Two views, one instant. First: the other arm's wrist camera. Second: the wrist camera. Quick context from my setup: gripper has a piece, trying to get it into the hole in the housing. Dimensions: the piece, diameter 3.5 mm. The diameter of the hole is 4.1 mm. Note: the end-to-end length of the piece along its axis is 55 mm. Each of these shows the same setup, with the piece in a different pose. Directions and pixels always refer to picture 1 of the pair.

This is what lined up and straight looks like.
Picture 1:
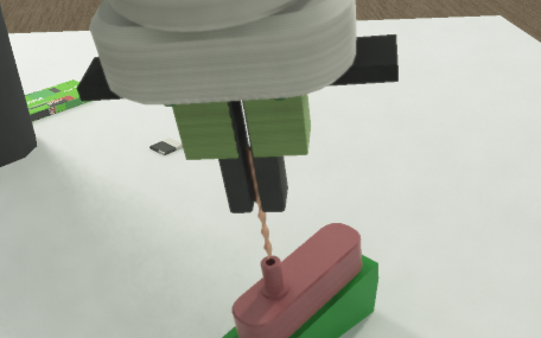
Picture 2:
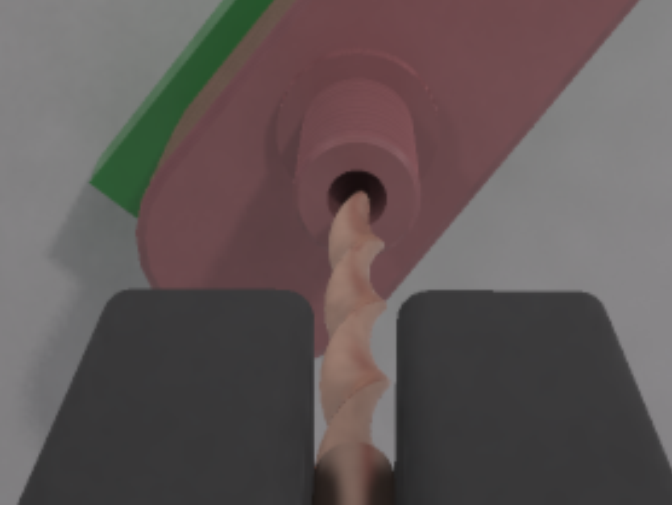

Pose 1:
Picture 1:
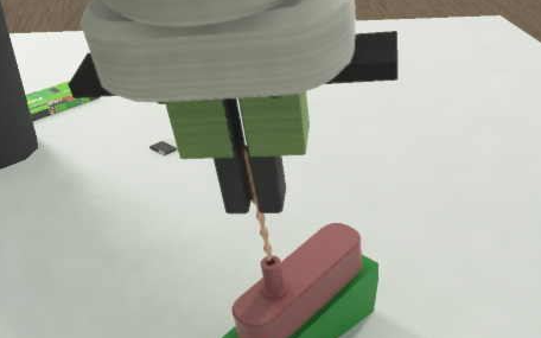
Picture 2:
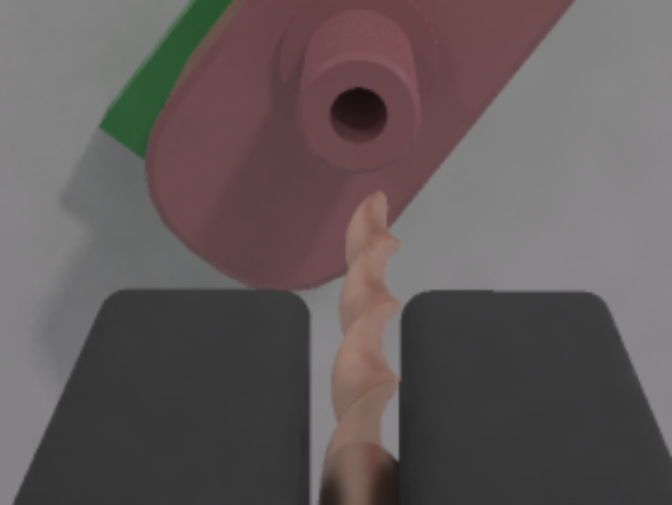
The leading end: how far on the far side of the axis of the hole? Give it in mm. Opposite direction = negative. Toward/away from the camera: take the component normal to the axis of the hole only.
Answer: -4.8
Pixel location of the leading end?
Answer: (269, 258)
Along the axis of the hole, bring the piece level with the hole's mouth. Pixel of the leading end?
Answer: (271, 270)
